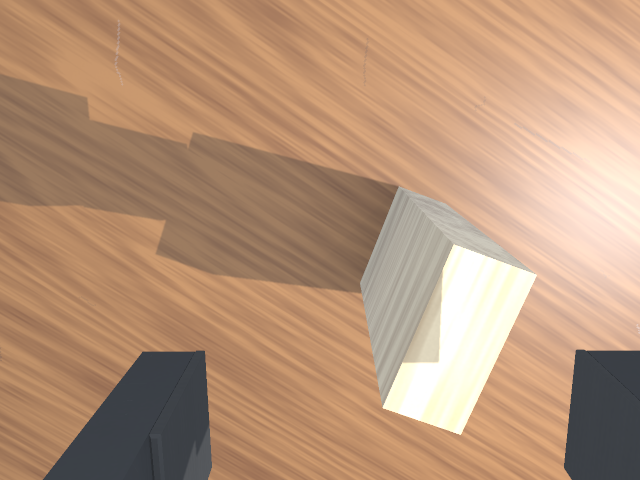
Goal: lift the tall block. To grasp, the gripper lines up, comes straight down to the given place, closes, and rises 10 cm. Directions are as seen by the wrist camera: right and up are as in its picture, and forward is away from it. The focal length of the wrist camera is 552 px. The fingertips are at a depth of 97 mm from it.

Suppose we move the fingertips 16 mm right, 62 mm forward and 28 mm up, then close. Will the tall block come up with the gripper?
Yes.

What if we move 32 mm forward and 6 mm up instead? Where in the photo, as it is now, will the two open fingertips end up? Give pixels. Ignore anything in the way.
[236, 341] and [507, 340]

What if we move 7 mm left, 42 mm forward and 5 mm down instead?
[213, 379] and [464, 379]

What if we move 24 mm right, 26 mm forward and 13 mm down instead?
[341, 431] and [626, 431]

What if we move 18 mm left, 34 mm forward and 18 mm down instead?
[164, 439] and [429, 439]

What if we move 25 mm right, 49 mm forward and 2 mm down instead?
[341, 359] and [580, 358]

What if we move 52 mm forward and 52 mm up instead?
[247, 159] and [481, 157]
